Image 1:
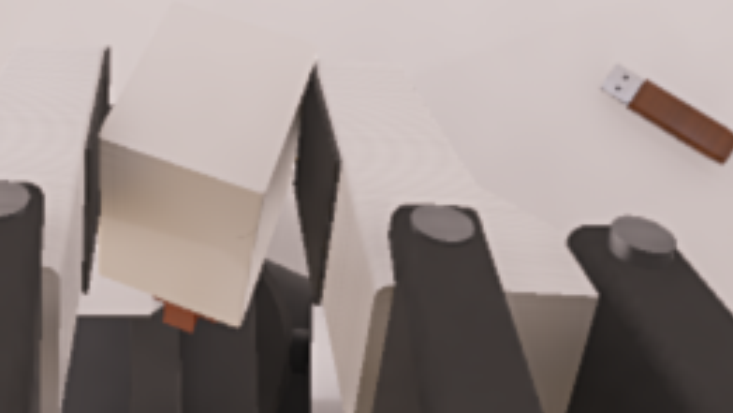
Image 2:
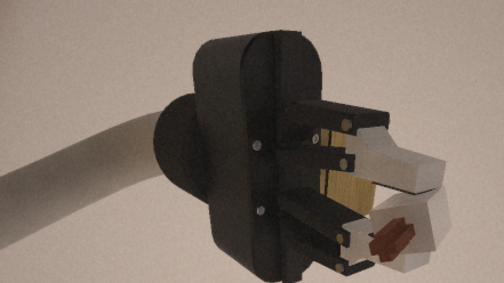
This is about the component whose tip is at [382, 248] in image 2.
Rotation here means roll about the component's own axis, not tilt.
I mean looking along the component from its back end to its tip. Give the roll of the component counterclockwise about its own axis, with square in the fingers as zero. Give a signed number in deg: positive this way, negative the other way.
-19

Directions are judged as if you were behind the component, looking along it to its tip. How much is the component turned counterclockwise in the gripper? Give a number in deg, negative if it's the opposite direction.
-19

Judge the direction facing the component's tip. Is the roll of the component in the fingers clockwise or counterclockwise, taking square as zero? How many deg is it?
19 deg counterclockwise
